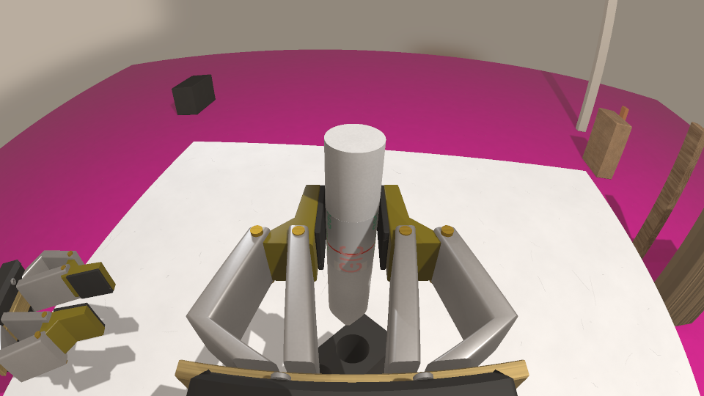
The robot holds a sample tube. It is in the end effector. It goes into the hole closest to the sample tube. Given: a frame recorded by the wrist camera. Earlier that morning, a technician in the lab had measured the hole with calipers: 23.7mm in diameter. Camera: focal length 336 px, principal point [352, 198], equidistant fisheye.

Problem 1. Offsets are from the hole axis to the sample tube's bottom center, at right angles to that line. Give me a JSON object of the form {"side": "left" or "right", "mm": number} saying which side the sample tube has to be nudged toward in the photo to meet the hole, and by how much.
{"side": "right", "mm": 3.1}
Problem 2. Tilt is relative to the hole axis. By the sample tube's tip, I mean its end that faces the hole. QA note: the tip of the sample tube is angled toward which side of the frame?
Left
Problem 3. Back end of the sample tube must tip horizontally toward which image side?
Left
